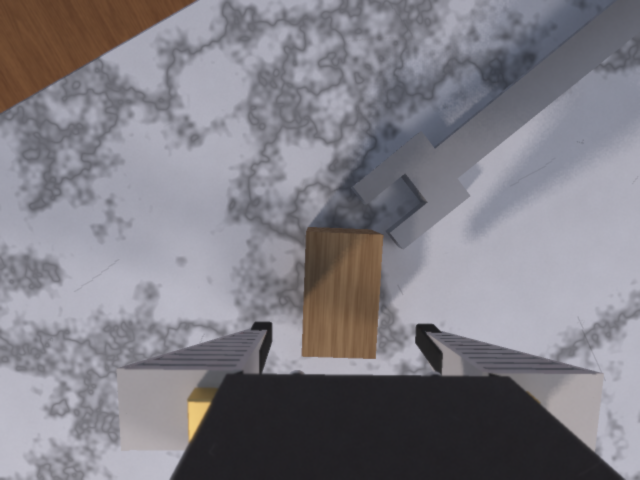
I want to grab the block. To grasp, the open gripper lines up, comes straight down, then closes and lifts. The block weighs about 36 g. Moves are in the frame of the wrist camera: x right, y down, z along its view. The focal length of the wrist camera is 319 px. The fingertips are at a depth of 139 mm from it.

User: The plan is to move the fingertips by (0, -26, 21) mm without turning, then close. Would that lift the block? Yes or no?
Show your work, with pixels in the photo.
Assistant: Open fingertips: (278, 267) and (401, 269)
Their height above the table: 12 mm
Way in: clear.
The fingers overlap it by 19 mm from their tips.
Width at the pads: 33 mm
Once gripped, the pads press on it head-on.
Weight: about 36 g
Center of mass: (339, 287), 9 mm horizontally from the middle of where it's gripped
The pads can hold that.
Answer: Yes

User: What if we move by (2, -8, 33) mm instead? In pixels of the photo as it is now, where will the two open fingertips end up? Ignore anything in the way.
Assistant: (284, 299) and (399, 301)

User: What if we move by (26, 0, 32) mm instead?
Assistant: (330, 314) and (445, 316)
